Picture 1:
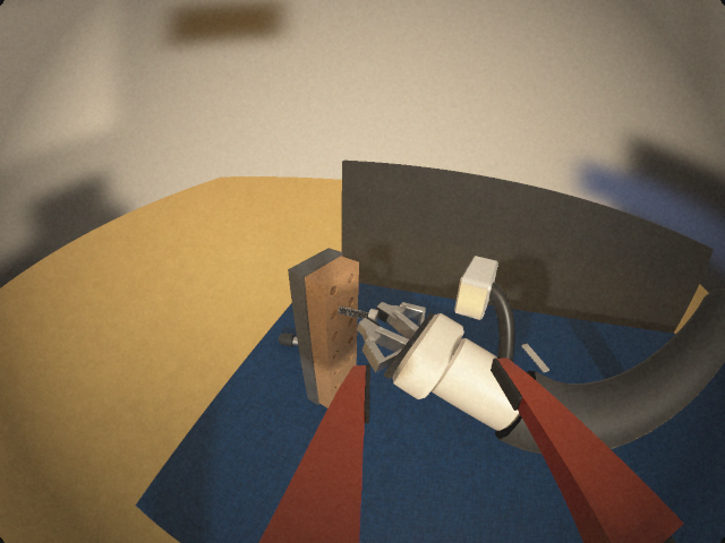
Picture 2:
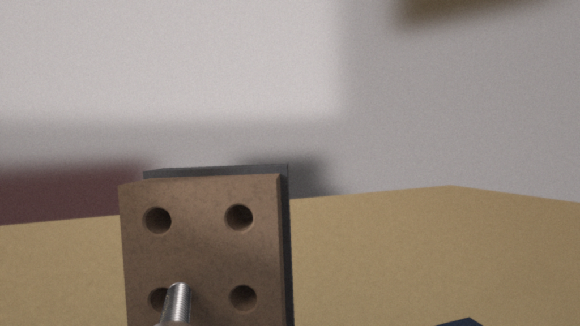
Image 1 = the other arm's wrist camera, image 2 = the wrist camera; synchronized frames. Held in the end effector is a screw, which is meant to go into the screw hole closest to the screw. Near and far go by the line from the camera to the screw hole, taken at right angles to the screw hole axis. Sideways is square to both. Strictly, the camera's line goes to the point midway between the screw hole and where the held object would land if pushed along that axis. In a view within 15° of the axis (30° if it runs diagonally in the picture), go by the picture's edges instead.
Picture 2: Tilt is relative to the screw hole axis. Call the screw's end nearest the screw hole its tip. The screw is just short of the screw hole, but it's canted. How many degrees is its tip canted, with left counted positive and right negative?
+13°

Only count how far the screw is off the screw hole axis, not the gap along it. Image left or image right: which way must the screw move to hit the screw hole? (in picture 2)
Image left

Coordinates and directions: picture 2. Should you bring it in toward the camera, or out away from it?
Out away from it
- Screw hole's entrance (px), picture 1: [334, 315]
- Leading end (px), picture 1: [339, 309]
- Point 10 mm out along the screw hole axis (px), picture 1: [342, 319]
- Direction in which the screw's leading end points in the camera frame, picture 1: [-0.96, -0.18, 0.23]
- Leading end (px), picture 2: [179, 293]
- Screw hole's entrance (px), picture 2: [162, 301]
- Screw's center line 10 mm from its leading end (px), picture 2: [176, 309]
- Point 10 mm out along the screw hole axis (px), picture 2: [147, 318]
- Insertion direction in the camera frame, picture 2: [0.02, -0.05, 1.00]
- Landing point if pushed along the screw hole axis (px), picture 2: [180, 291]
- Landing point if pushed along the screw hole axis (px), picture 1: [338, 309]
